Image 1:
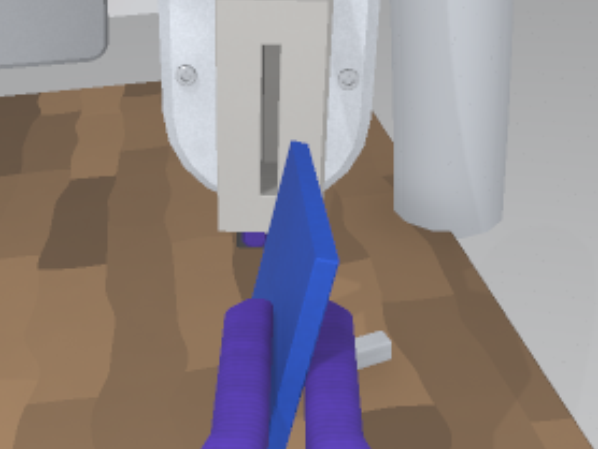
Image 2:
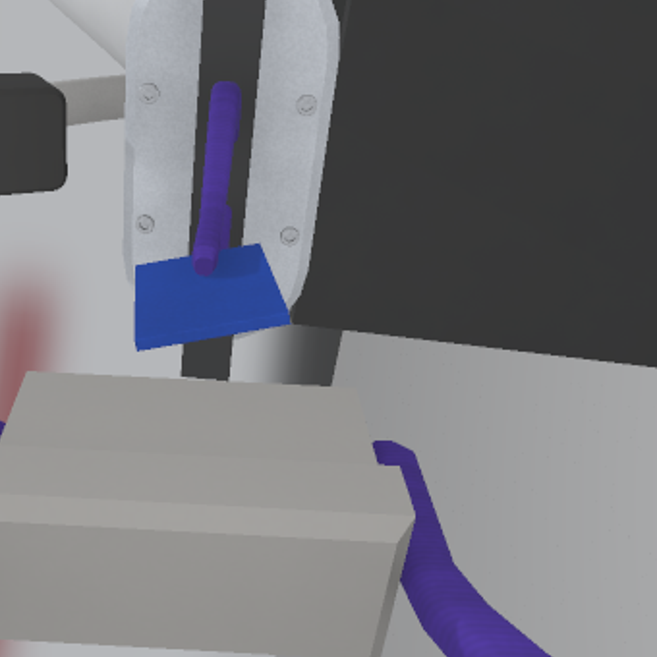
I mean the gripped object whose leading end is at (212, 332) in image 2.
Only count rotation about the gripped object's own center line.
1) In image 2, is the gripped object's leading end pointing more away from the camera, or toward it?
toward
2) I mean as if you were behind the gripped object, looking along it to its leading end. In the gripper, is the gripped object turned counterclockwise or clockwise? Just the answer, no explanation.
clockwise
